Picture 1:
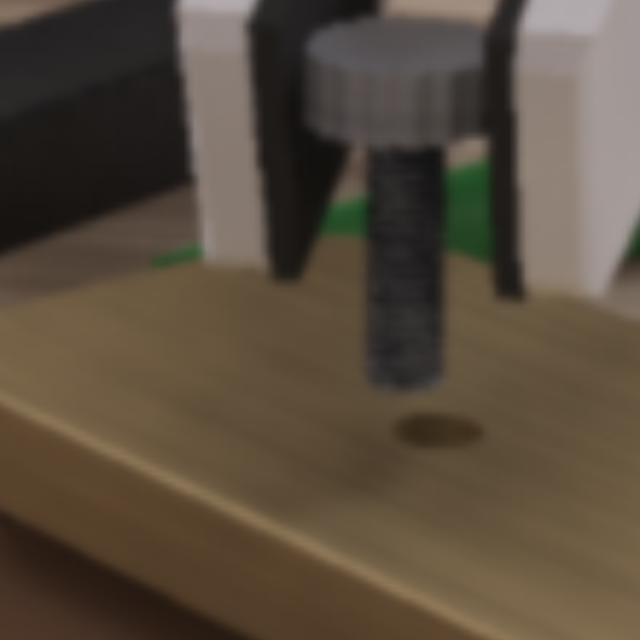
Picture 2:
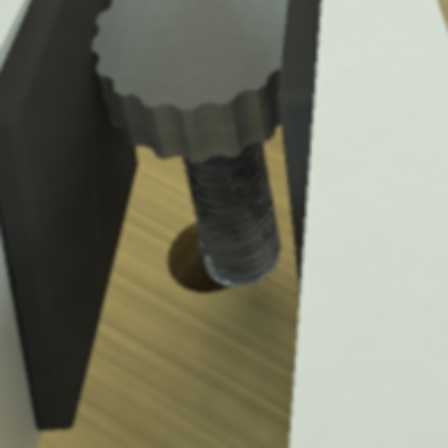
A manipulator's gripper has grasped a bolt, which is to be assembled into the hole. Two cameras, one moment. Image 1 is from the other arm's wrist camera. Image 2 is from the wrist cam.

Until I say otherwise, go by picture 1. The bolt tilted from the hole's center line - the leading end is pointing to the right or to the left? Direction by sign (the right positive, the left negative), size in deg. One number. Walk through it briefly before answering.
Leading end at (403, 380)
20 mm back along its center line: (407, 54)
If it were straight, that would be at (415, 52)
The difference has a component of 7.8 px to the left
At about 17.42 px/mm, that's 7.8 / 17.42 = 0.4 mm
Its rear end leans asin(0.4 / 20) = 1° that way, so its leading end points to the right
So: 1

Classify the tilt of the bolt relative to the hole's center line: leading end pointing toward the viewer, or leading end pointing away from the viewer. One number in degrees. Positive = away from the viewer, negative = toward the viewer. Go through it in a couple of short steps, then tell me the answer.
If it were straight, the bolt would be seen about 70° from end-on
It's seen about 68° from end-on
Its rear end leans 70 - 68 = 2° toward the viewer, so its leading end points away from the viewer
So: 2

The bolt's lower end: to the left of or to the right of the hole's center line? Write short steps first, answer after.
Leading end at (403, 380), hole at (435, 430)
Gap along the axis ≈ 2.2 mm
Pushed straight in, it lands at (402, 415)
Its miss has a component of 33.7 px to the left
Scale that way ≈ 16.67 px/mm
Offset = 33.7 / 16.67 = 2.0 mm
So: left

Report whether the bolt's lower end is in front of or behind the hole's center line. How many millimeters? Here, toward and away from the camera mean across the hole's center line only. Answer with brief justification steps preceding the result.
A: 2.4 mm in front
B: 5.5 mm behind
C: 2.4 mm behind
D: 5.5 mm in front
Picture 1: leading end at (403, 380), hole at (435, 430)
Picture 2: leading end at (243, 255), hole at (211, 253)
Let g be the gap along the axis, d the offset away from picture 1's camera, and s the offset to the right in picture 1
s ≈ -2.0 mm
In picture 1 it looks 2.9 mm out along the axis: 0.93 g + 0.36 d = 2.9
In picture 2 it looks -0.7 mm out along the axis: 0.59 g - 0.8 d + 0.04 s = -0.7
Solving: g = 2.2 mm, d = 2.4 mm
So: C
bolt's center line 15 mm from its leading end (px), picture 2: (212, 95)
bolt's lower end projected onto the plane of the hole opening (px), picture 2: (248, 275)

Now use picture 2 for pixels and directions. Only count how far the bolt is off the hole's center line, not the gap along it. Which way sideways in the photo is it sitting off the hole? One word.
right

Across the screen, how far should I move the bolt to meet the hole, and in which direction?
1.9 mm to the left
